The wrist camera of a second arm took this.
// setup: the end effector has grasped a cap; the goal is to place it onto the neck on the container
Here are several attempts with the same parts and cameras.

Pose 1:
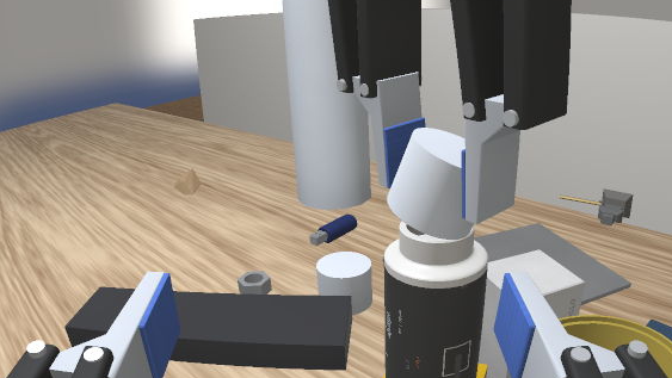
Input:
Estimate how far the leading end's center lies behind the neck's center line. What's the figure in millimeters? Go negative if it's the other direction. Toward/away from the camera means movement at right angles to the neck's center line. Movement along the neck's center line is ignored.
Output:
-4

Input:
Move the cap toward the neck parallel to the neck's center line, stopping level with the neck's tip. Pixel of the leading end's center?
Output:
[428, 229]

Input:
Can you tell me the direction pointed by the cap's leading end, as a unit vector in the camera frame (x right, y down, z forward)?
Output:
[-0.30, 0.85, 0.43]

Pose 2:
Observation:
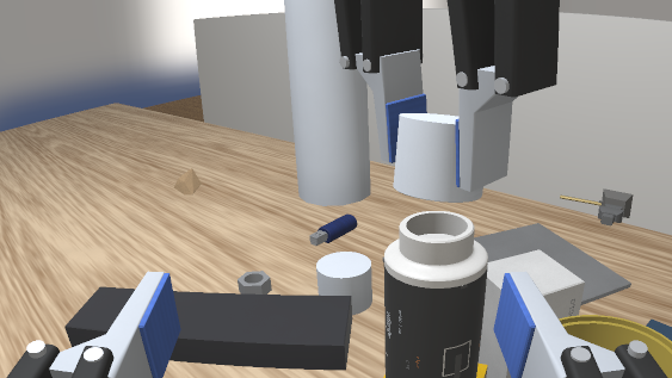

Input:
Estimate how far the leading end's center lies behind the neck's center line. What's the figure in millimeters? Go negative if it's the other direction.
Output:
0

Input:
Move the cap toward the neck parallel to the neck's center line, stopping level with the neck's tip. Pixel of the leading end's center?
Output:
[437, 224]

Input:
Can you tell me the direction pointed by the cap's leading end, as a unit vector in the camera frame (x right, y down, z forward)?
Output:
[-0.06, 0.97, 0.23]

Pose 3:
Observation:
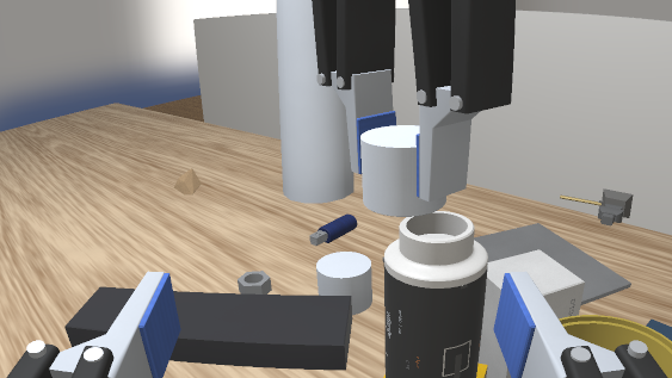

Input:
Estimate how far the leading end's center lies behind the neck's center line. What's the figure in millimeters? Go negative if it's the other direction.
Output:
13

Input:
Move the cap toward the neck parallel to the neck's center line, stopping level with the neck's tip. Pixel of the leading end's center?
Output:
[404, 211]

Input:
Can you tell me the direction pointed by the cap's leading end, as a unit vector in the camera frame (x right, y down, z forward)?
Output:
[0.05, 0.94, 0.34]

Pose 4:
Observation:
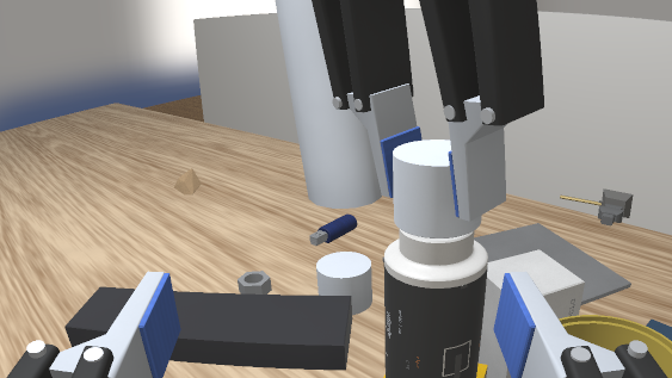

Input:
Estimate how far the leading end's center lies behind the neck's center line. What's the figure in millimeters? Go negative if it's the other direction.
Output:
0

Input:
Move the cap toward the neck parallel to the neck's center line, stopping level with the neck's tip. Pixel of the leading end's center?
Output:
[437, 224]

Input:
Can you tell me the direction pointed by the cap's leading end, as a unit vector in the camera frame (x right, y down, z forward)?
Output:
[0.05, 0.94, 0.34]

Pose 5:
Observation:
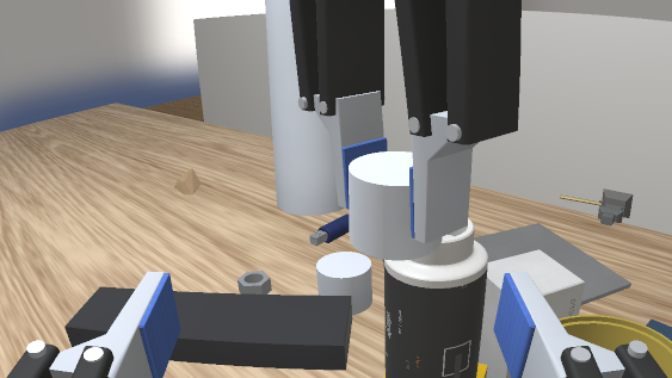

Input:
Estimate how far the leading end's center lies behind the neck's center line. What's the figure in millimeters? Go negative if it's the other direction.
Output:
-13

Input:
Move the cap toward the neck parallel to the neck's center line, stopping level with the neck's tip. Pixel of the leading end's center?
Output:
[395, 239]

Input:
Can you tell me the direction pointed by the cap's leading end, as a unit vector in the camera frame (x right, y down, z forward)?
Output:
[0.02, 0.93, 0.38]

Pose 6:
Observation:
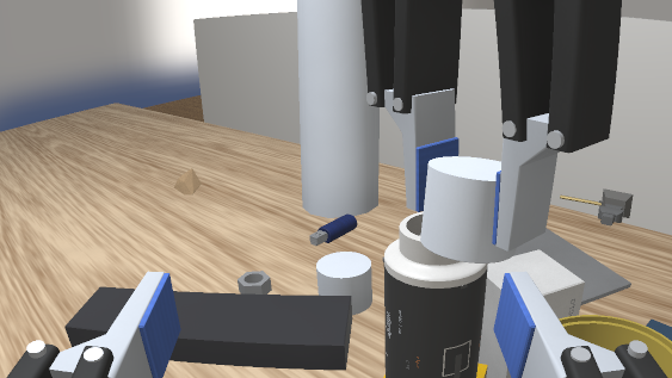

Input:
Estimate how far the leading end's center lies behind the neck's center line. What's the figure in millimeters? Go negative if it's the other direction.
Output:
-21

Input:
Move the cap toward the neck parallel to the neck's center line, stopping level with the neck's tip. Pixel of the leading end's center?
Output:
[467, 250]

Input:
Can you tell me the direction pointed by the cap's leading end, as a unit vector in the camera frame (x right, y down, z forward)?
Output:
[-0.05, 0.96, 0.26]

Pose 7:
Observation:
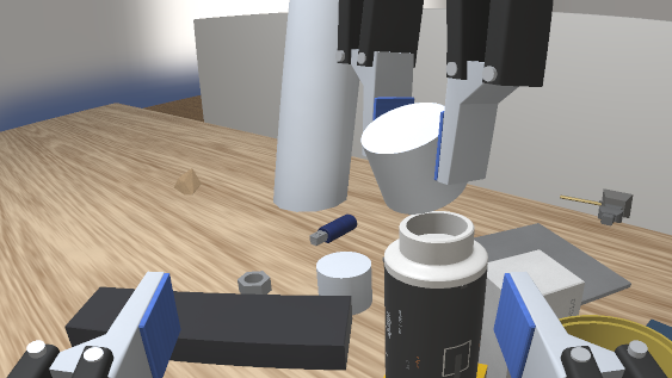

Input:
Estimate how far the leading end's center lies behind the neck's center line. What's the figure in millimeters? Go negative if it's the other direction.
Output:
5

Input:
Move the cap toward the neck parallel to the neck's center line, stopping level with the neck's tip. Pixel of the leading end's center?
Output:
[425, 219]

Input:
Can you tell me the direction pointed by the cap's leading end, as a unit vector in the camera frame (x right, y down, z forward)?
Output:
[0.35, 0.79, 0.51]

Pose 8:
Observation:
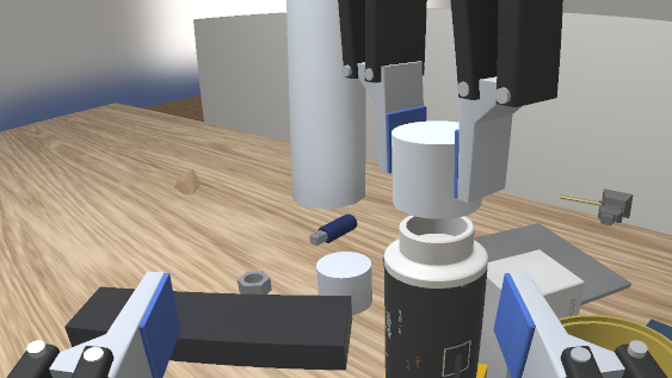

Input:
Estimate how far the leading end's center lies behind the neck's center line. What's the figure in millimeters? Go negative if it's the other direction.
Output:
0

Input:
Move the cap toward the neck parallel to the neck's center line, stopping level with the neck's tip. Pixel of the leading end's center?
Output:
[436, 224]

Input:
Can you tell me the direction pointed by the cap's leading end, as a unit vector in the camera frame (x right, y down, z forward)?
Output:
[0.05, 0.94, 0.34]
